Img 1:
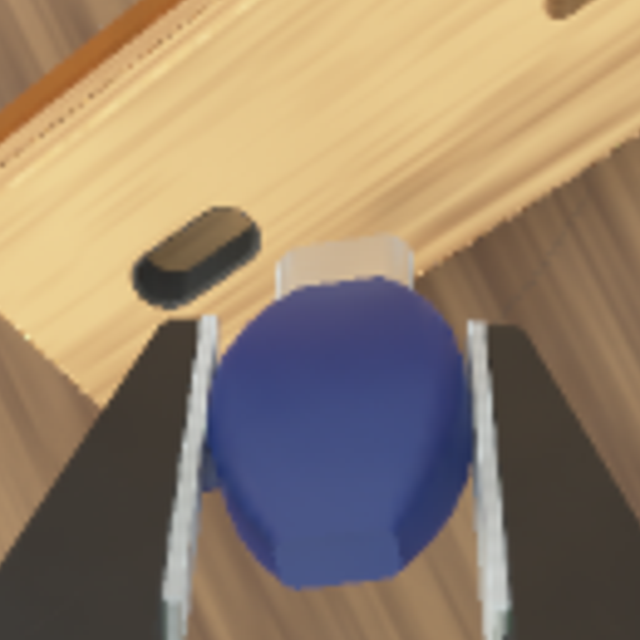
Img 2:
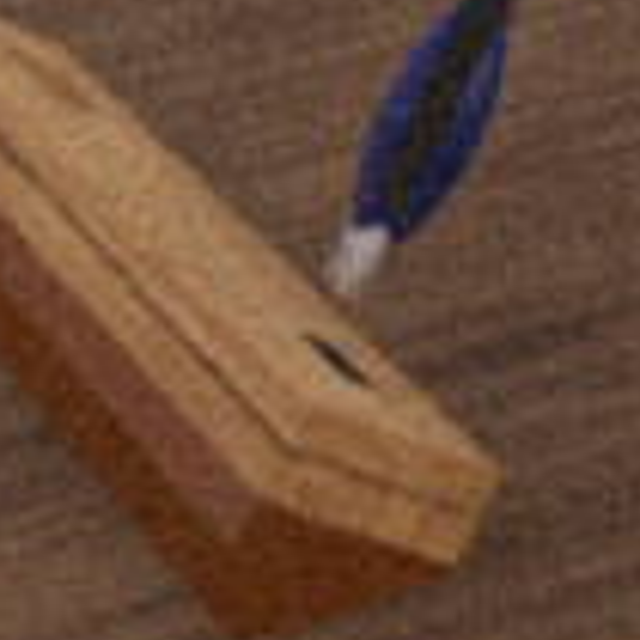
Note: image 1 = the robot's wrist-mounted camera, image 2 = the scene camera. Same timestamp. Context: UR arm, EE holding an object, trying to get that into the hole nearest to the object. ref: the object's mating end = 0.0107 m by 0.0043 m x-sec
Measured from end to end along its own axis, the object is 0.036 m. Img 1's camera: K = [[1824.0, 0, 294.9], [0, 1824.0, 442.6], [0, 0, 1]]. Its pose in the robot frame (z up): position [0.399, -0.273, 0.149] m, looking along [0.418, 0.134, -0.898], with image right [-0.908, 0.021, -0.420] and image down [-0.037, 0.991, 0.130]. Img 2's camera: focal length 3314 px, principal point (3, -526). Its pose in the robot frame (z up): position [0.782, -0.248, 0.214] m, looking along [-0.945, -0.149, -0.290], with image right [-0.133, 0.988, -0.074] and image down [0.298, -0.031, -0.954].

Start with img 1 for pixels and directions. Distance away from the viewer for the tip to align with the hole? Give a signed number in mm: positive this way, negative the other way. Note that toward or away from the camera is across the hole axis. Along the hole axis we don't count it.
4.6

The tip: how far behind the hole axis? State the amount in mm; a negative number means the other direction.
-4.6

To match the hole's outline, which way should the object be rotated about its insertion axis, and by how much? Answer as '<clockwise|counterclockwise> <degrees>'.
counterclockwise 28.8

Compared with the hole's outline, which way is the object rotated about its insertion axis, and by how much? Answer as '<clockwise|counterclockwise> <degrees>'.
clockwise 28.8

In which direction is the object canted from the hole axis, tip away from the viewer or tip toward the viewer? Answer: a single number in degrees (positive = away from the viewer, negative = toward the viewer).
1.5

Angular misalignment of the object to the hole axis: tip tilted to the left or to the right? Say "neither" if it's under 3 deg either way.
neither

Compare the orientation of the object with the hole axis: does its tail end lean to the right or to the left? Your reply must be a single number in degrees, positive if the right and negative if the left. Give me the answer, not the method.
1.4

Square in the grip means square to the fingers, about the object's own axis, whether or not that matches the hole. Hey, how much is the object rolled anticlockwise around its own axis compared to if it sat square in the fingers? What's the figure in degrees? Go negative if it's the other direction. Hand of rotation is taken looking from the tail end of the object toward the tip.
11.2

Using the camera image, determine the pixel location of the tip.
(344, 262)

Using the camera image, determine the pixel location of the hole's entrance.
(195, 259)

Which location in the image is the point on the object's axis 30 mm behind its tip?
(339, 500)

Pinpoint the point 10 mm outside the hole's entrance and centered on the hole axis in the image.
(181, 327)

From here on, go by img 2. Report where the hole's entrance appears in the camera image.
(337, 360)

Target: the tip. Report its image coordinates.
(344, 288)

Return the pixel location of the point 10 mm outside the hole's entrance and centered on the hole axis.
(381, 279)

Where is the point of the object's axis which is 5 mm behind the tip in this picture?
(364, 248)

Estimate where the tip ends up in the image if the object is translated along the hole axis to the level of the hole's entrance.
(324, 325)

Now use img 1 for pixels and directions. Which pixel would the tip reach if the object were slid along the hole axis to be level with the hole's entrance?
(347, 231)
